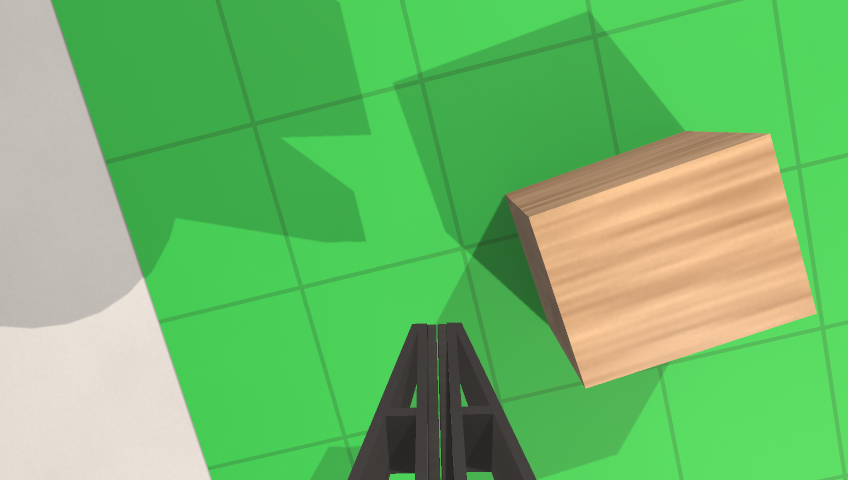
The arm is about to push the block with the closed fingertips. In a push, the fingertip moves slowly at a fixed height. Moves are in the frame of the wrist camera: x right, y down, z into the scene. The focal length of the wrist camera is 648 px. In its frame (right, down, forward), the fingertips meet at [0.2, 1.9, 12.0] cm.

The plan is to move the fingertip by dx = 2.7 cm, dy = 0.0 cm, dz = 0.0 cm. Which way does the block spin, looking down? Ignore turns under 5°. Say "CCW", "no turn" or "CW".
CCW

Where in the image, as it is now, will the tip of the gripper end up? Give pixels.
[585, 341]

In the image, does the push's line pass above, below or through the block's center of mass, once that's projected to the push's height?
Below it

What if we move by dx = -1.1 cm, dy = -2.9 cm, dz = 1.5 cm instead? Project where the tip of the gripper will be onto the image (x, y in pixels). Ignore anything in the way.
[381, 192]

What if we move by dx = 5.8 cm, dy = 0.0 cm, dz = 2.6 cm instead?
[693, 325]

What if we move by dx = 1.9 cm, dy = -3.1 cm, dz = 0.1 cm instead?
[539, 178]
